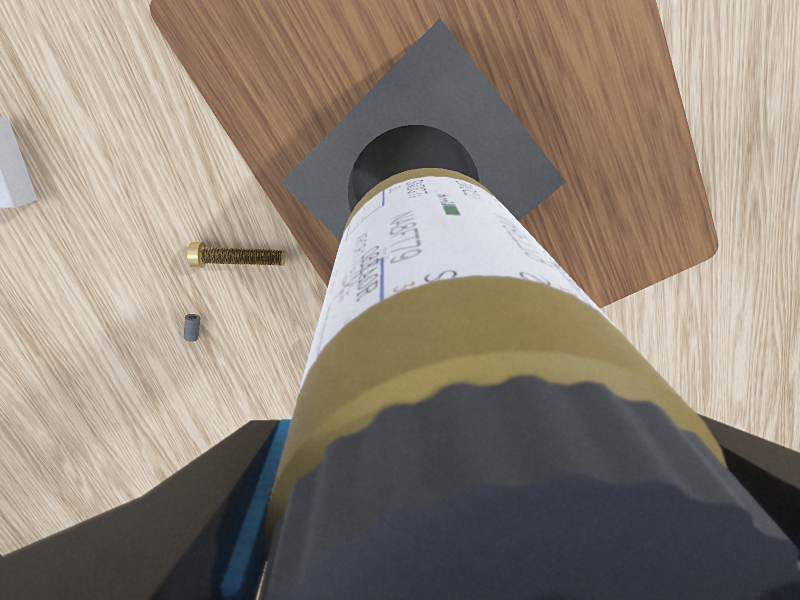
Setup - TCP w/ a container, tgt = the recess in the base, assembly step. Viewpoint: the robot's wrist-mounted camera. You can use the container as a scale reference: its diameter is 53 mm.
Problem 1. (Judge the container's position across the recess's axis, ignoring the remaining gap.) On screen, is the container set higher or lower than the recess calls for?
lower
